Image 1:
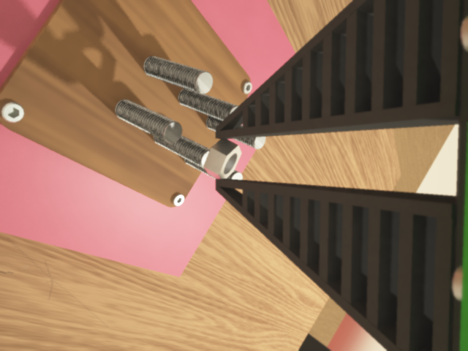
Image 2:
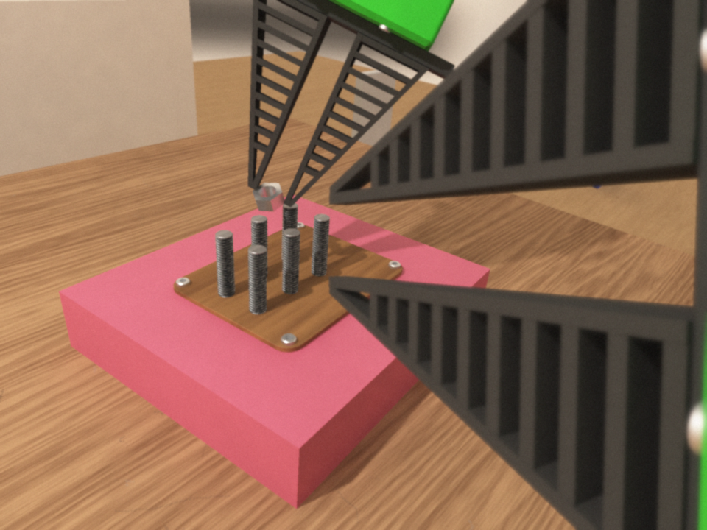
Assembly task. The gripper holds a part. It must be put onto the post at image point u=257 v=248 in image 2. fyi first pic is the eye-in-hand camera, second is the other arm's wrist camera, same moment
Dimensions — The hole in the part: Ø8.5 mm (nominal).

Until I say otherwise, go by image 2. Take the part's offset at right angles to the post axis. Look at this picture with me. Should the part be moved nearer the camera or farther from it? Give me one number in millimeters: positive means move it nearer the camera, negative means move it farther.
+33.0 mm
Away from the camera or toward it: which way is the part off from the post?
away
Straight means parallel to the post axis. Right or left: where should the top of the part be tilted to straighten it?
right
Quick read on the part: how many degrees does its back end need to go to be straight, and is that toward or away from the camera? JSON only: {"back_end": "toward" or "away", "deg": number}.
{"back_end": "away", "deg": 14}
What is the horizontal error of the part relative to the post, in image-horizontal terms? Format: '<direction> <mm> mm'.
right 5.9 mm
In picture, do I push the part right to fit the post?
No
